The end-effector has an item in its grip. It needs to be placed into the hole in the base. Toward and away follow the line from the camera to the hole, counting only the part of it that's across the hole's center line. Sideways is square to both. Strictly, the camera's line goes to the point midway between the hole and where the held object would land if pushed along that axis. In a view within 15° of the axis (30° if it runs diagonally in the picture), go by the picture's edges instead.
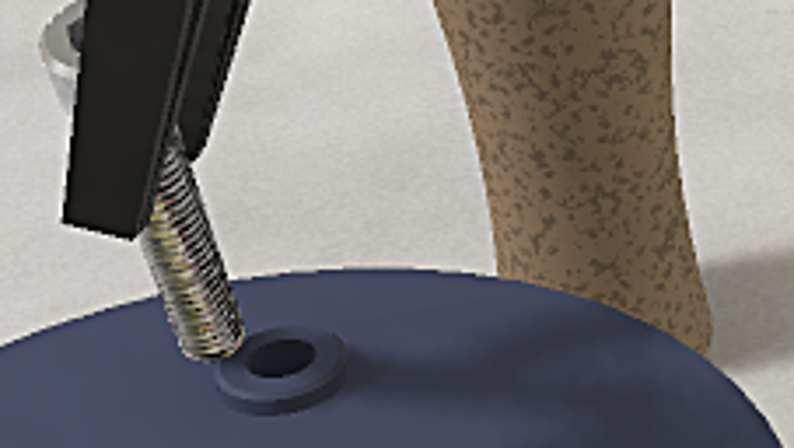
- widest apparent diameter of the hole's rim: 72 px
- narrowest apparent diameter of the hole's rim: 37 px
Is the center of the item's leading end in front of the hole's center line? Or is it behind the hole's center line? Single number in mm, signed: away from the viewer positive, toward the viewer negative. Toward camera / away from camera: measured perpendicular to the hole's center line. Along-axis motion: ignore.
+3
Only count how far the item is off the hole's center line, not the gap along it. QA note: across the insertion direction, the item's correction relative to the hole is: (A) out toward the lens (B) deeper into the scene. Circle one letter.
A
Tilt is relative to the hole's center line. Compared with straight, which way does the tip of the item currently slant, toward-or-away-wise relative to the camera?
Away from the camera
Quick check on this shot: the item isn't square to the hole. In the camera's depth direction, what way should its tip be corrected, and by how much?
Toward the camera, 21°
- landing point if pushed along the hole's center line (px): x=215, y=348
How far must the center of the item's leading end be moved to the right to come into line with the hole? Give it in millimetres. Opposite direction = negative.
+5
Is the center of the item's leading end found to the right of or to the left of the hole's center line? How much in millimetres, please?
left, 5 mm
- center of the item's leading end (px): x=213, y=337
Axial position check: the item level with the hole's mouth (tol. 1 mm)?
yes
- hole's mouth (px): x=281, y=358
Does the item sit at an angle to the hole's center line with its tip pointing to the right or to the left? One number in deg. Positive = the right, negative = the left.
+5
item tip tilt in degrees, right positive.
5
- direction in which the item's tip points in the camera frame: [-0.05, 0.66, 0.75]
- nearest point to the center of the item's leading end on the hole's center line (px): x=279, y=347
